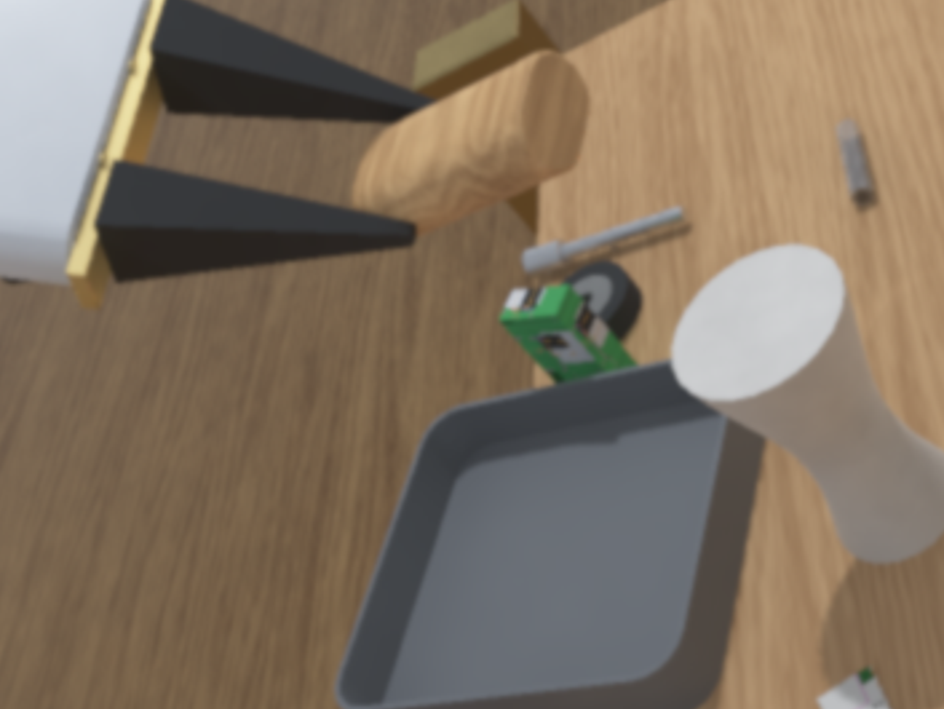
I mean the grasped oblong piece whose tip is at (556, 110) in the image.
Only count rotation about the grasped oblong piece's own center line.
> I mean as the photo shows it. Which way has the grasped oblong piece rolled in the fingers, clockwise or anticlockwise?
Clockwise
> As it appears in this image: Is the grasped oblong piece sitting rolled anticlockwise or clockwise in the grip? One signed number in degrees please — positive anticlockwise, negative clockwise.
-4
